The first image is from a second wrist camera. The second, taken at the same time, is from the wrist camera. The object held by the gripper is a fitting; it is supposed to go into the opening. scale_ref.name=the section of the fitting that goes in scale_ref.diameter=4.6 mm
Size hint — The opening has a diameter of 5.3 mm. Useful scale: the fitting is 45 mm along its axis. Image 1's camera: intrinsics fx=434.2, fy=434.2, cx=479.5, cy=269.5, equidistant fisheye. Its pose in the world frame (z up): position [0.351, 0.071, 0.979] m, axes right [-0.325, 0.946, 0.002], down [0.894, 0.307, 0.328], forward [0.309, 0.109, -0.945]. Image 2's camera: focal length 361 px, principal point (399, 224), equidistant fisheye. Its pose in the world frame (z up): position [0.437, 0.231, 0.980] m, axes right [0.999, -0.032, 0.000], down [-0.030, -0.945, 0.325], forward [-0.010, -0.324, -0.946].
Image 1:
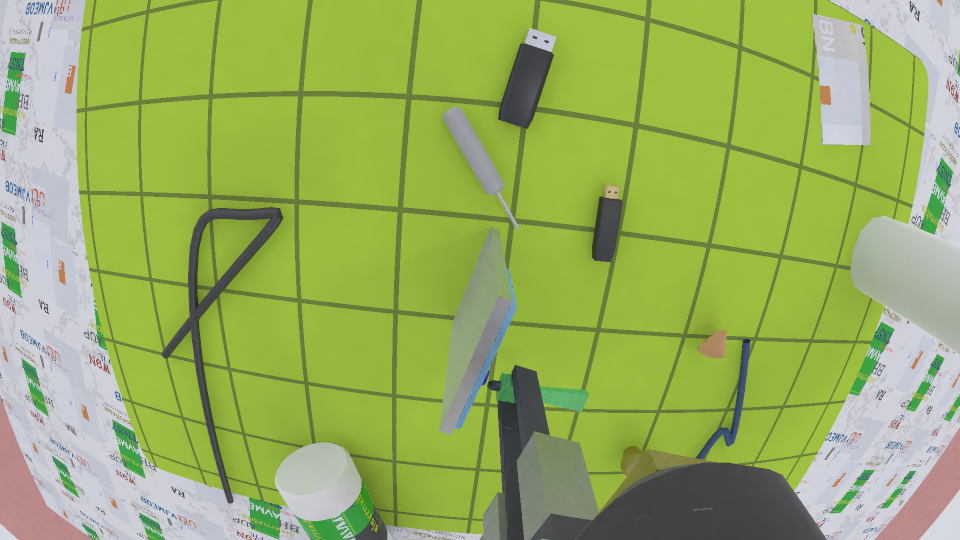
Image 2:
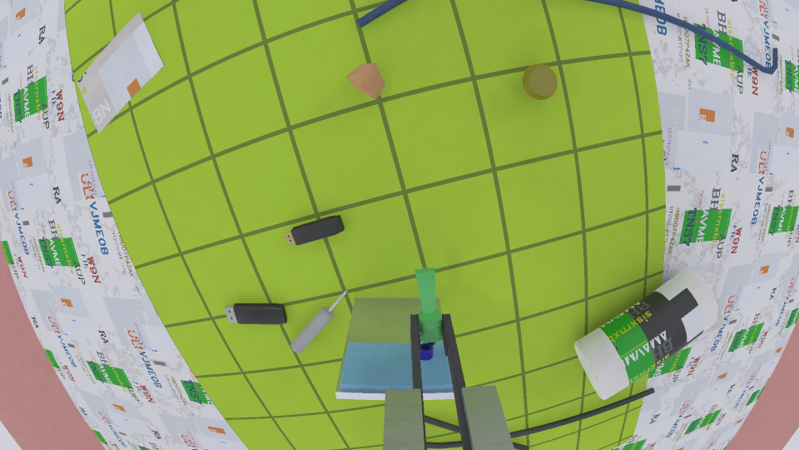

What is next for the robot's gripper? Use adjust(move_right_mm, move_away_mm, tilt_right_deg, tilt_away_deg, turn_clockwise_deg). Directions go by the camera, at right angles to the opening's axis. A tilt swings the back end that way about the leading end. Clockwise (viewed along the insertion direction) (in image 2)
adjust(-3.3, -0.2, 7, 0, 0)
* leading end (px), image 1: (487, 384)
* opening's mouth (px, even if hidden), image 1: (486, 376)
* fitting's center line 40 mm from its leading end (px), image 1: (574, 399)
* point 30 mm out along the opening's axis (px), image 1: (549, 395)
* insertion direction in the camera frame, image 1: [-0.93, -0.34, -0.12]
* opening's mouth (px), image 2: (425, 347)
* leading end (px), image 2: (432, 344)
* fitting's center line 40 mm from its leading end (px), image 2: (425, 279)
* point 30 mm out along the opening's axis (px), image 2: (427, 300)
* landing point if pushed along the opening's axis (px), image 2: (431, 347)
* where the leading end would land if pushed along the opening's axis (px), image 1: (483, 382)
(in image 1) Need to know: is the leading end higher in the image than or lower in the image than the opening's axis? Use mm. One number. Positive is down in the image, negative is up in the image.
2.9
